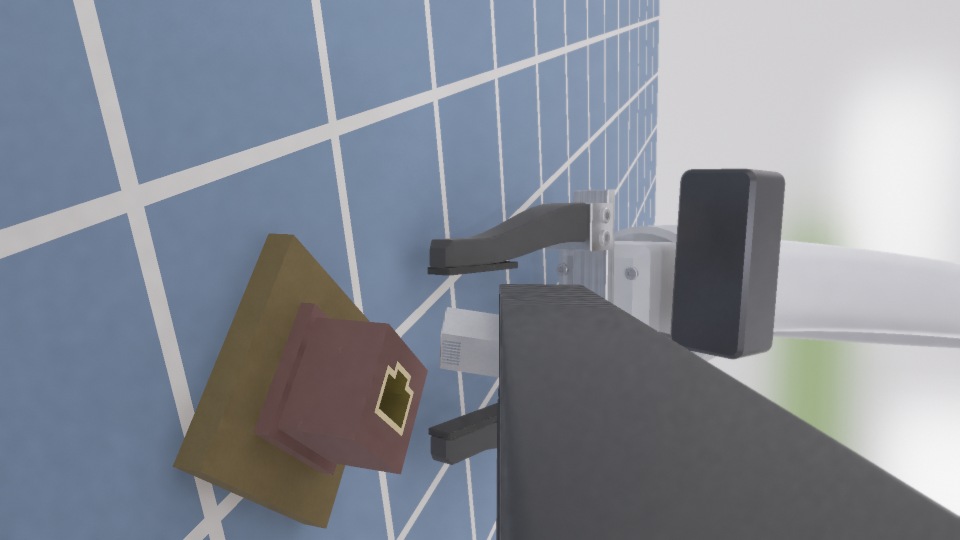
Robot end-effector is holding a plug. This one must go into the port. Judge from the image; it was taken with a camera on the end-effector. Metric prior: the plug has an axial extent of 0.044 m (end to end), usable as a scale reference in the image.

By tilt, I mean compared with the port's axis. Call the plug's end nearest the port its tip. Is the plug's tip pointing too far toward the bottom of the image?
No
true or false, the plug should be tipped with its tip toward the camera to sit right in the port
false
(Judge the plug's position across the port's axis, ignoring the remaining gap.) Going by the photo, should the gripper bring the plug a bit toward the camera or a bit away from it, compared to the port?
A bit toward the camera, 2.4 mm.
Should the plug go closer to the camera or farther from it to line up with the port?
Closer
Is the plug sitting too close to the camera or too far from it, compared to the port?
Too far
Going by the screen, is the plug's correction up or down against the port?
The correction is down on the screen.
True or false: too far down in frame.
False
